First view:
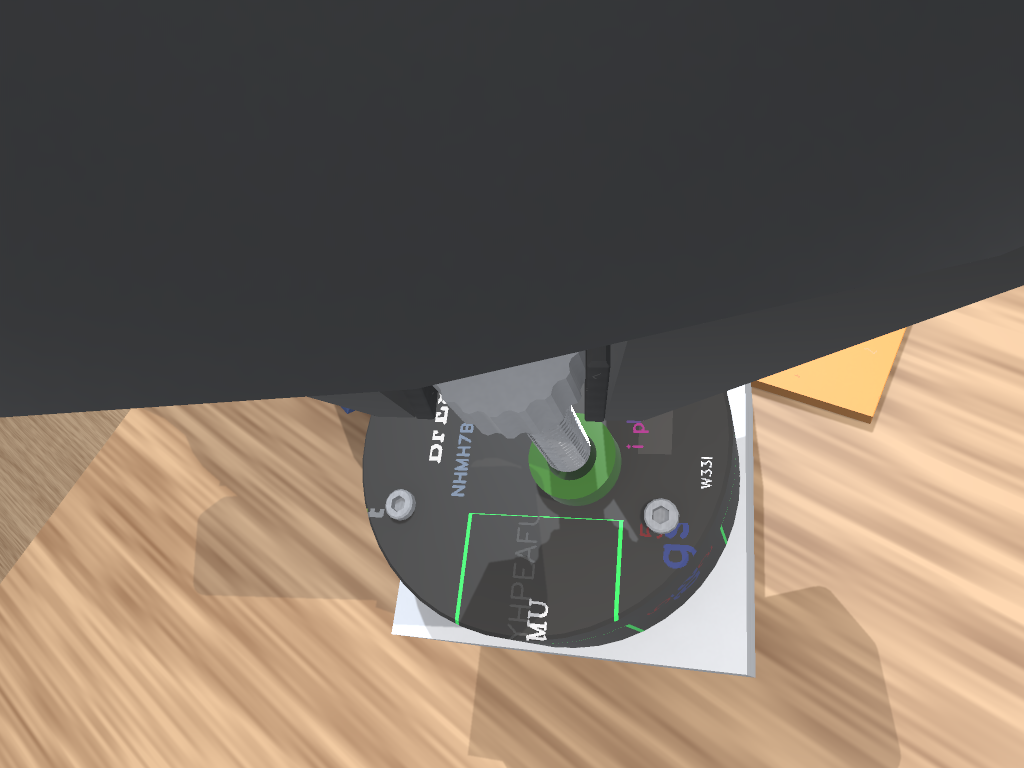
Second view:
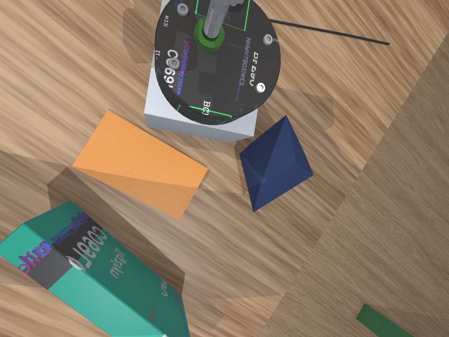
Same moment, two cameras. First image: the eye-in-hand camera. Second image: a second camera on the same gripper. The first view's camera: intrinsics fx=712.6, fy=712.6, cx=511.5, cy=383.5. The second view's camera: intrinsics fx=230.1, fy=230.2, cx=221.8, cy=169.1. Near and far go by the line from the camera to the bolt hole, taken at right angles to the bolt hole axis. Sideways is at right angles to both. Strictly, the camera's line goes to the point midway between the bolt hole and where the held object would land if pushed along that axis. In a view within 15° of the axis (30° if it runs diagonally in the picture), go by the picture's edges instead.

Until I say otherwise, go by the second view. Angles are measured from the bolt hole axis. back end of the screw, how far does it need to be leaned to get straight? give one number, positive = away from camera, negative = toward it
+2°
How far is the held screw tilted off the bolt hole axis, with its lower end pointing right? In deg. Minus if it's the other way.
3
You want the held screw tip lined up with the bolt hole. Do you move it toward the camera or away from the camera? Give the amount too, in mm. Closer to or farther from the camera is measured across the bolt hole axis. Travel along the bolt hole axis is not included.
away, 0.2 mm
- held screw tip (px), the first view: [568, 450]
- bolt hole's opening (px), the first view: [571, 455]
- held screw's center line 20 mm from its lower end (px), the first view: [541, 407]
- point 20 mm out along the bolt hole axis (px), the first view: [536, 416]
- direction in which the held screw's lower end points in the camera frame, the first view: [0.26, 0.39, 0.88]
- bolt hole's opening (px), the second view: [210, 32]
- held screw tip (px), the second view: [211, 30]
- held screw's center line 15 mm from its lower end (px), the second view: [217, 11]
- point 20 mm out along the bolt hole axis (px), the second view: [221, 7]
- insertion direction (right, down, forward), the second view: [-0.29, -0.04, 0.96]
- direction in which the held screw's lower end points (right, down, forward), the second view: [-0.22, -0.05, 0.97]
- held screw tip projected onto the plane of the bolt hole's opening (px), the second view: [210, 32]
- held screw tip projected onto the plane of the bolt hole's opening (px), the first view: [571, 453]
